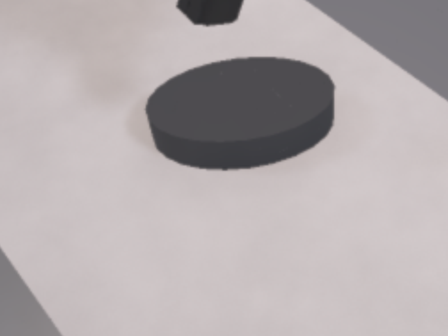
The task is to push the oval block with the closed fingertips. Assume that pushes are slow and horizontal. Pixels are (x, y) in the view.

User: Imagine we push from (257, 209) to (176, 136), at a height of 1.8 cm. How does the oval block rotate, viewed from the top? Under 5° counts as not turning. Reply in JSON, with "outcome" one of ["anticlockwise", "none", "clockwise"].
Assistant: {"outcome": "clockwise"}
